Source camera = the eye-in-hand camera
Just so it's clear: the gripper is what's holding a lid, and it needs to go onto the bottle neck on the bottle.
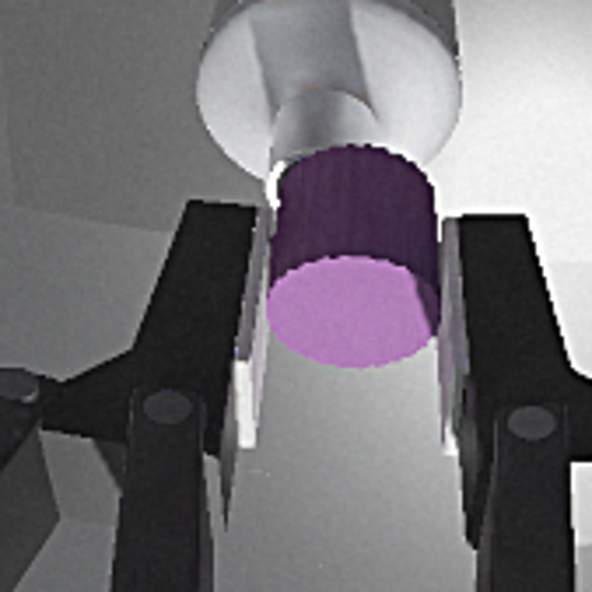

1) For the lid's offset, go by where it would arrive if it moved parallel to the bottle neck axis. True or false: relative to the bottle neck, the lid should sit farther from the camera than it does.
True

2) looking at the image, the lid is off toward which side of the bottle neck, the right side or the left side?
the right side

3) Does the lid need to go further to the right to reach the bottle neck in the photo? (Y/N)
N

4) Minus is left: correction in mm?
-5.3 mm
